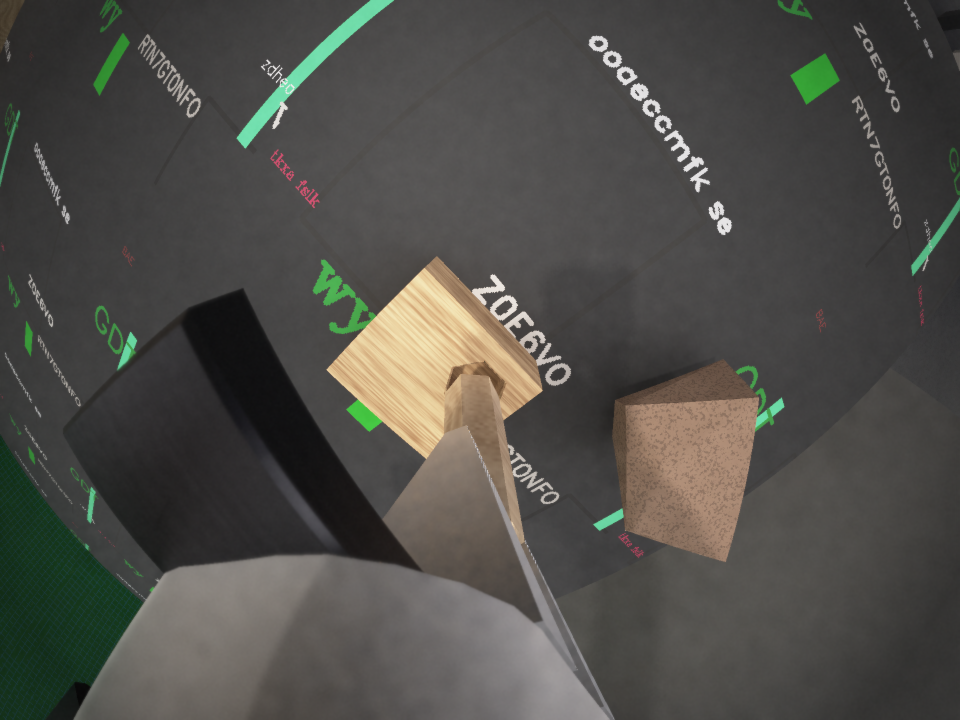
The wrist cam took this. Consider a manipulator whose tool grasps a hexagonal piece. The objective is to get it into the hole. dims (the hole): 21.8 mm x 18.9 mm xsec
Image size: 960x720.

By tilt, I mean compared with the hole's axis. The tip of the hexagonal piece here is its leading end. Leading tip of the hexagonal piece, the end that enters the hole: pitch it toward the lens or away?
Away
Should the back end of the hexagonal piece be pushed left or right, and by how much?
Left, 6°
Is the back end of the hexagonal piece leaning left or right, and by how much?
Right, 6°
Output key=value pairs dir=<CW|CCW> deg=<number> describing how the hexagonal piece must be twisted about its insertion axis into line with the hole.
dir=CCW deg=20
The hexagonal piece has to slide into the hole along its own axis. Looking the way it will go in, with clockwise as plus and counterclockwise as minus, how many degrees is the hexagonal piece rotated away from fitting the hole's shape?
+20°
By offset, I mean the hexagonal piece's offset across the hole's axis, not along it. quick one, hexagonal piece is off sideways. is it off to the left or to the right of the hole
to the left
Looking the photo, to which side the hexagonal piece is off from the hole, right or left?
Left
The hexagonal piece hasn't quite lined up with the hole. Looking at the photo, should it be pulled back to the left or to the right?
It should be pulled back to the right.
